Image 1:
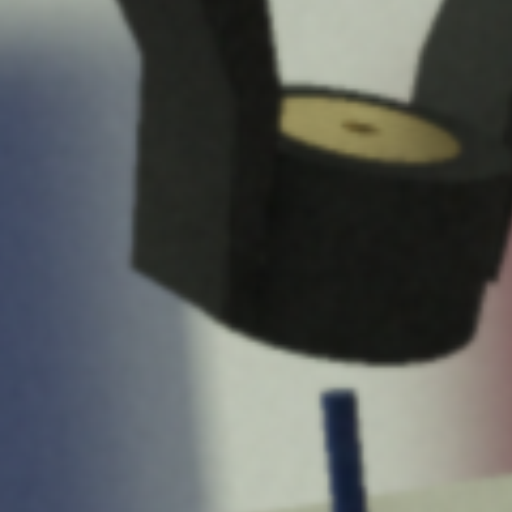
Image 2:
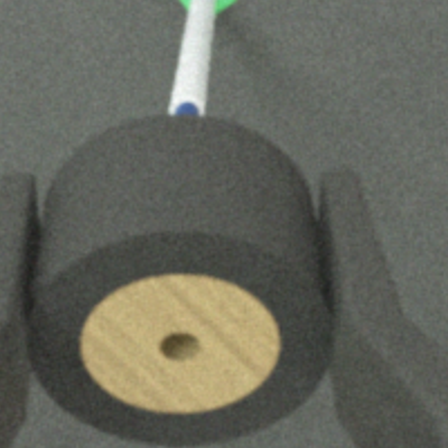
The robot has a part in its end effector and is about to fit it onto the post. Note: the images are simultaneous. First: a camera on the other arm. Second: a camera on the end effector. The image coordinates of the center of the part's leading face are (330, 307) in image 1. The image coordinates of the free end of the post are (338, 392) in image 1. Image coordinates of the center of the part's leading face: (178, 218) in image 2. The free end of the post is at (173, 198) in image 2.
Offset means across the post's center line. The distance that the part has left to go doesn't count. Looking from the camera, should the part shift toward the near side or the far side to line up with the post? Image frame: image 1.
Near side
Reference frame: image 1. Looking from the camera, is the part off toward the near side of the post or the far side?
Far side
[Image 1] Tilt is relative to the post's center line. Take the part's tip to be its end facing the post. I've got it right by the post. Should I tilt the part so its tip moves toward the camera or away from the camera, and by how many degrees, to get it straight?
Tip toward the camera, 12°
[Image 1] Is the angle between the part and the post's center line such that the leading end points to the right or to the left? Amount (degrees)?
14 degrees left
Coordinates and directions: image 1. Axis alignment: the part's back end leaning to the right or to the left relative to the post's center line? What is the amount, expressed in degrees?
14 degrees right
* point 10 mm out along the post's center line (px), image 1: (330, 309)
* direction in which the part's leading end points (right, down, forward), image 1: [-0.20, 0.88, 0.44]
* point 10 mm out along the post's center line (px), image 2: (169, 227)
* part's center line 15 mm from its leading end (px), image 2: (179, 303)
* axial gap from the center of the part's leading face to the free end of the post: 9.9 mm
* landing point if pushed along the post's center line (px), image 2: (182, 190)
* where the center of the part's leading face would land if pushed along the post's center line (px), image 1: (338, 389)
